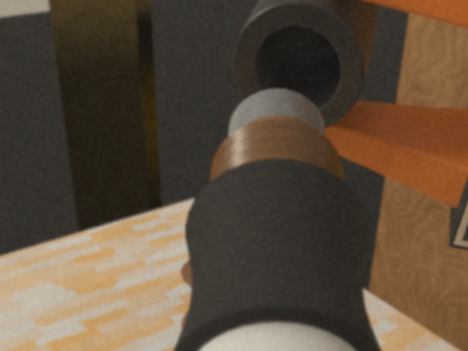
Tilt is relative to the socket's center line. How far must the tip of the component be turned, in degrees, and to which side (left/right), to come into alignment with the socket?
12 degrees, right

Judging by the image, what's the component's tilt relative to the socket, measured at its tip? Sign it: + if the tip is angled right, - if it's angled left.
-12°

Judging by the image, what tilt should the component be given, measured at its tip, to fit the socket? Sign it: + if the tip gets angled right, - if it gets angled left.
12°

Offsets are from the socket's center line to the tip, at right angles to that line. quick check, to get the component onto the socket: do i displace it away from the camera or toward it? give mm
toward the camera, 2 mm

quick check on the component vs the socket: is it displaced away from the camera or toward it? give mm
away from the camera, 2 mm

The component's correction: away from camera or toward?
Toward the camera.
